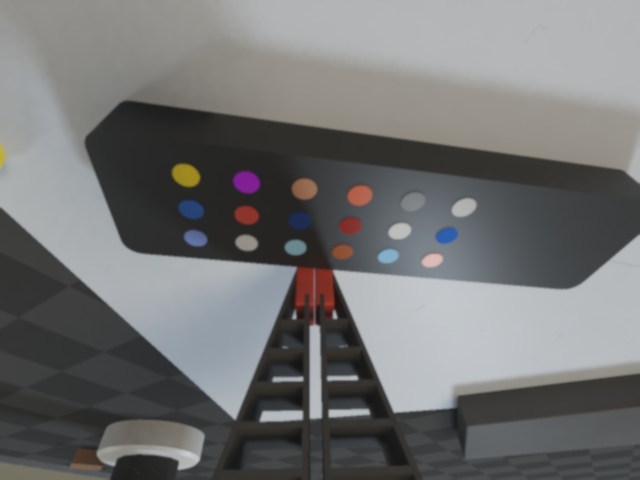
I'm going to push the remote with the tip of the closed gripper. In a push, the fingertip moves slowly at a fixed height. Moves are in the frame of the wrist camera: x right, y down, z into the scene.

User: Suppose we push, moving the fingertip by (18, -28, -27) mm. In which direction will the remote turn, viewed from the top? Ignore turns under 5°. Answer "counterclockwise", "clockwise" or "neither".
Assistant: clockwise
